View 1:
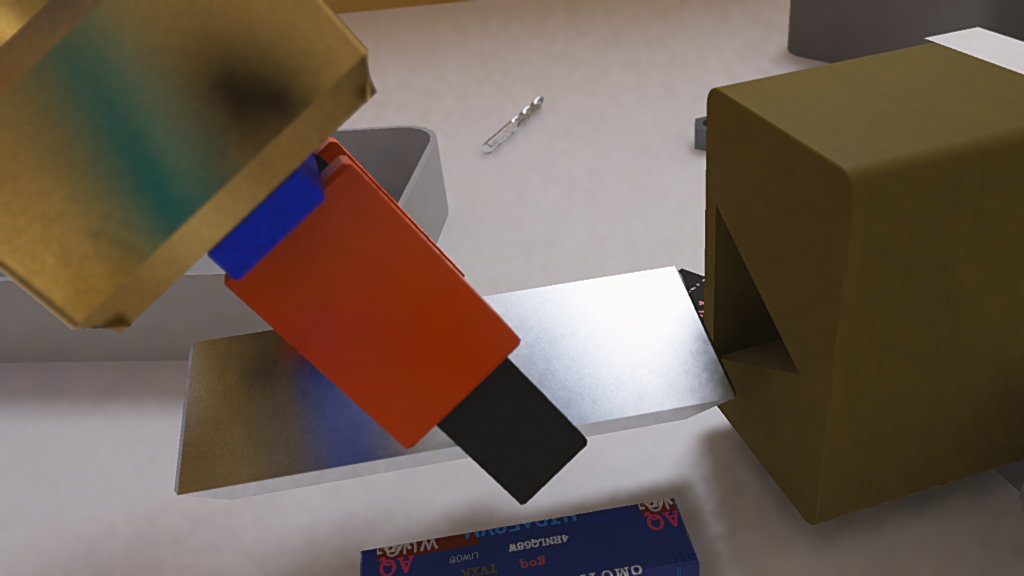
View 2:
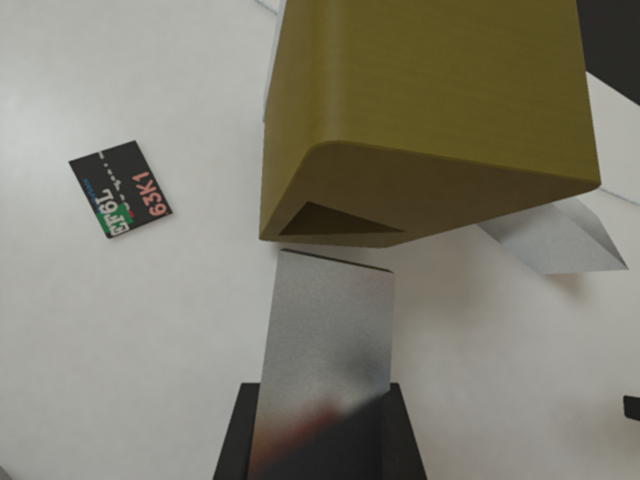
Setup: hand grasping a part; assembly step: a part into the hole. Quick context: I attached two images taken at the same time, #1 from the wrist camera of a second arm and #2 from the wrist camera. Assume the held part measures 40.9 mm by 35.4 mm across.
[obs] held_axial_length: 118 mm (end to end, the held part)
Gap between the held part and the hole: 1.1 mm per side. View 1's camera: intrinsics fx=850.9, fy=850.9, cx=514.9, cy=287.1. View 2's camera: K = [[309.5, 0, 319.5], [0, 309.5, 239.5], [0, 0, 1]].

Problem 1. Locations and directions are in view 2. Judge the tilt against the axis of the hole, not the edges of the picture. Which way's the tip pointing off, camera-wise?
Away from the camera.

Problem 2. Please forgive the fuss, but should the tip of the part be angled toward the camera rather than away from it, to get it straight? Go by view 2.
Yes

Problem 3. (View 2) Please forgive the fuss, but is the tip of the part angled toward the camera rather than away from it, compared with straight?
No

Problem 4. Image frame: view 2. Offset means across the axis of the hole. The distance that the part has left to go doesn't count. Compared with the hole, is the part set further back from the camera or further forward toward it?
Further back

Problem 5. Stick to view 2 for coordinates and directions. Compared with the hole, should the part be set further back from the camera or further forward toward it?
Further forward

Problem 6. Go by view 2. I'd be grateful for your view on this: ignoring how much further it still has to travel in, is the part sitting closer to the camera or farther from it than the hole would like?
farther

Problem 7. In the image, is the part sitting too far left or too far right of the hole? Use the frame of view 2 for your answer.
Left

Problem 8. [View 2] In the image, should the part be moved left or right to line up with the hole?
Right

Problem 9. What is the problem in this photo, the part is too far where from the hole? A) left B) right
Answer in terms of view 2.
A

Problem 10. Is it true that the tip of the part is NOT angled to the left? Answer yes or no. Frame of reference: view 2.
yes

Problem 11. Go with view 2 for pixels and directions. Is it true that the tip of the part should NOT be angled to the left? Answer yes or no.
no

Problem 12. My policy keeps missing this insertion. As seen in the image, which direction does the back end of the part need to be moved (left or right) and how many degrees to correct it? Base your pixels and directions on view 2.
Right, 5 degrees
